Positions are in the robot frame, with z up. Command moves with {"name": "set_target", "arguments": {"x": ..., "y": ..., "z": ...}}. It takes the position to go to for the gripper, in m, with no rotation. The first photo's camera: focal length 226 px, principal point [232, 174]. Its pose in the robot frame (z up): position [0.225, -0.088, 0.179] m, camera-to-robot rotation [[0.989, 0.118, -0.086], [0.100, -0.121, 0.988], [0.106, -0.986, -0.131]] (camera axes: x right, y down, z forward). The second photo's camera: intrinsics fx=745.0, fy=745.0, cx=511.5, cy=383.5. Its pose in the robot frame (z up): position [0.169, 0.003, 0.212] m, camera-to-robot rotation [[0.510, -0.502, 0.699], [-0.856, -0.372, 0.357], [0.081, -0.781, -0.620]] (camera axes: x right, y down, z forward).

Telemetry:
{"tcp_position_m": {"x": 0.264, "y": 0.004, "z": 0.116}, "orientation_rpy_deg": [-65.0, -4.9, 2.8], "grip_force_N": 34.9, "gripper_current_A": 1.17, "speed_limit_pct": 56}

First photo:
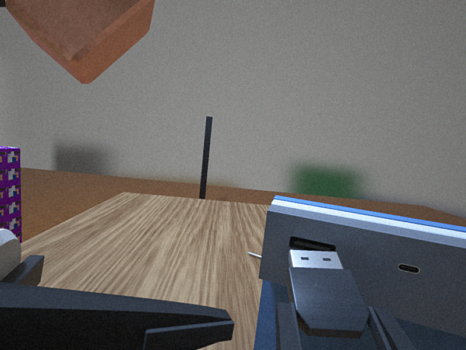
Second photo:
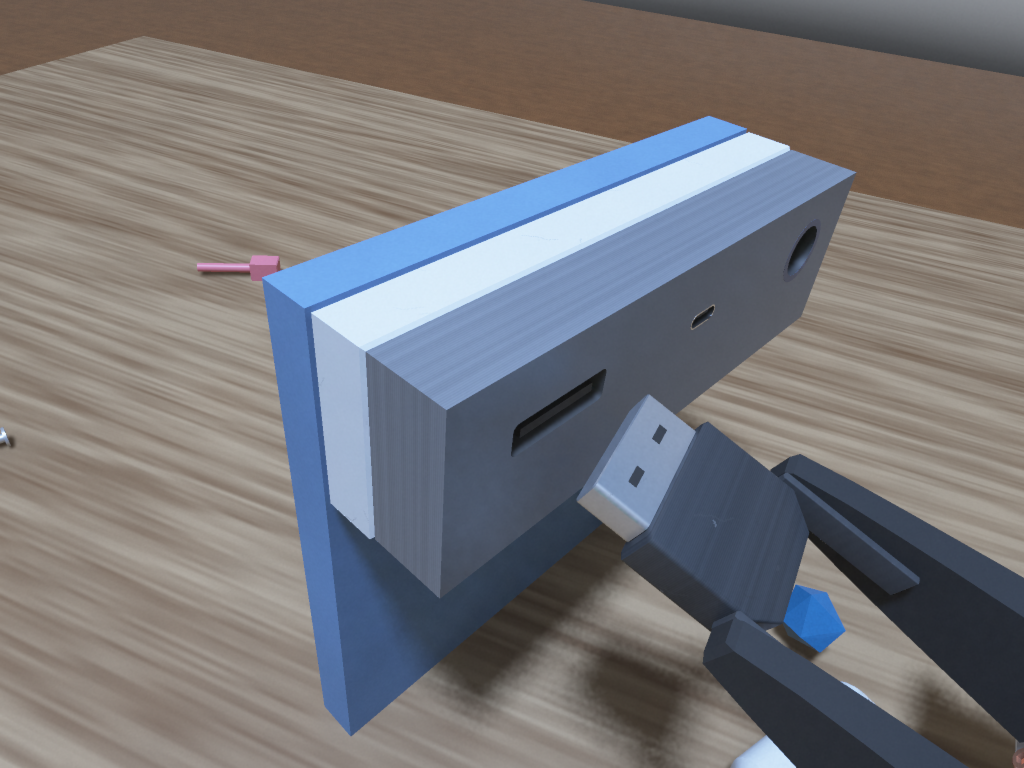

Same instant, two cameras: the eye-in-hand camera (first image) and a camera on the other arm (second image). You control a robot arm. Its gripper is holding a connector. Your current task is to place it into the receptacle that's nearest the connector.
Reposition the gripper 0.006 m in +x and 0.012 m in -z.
{"name": "set_target", "arguments": {"x": 0.270, "y": 0.004, "z": 0.104}}

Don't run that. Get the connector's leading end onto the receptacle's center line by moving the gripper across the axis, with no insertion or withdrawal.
{"name": "set_target", "arguments": {"x": 0.264, "y": 0.004, "z": 0.116}}
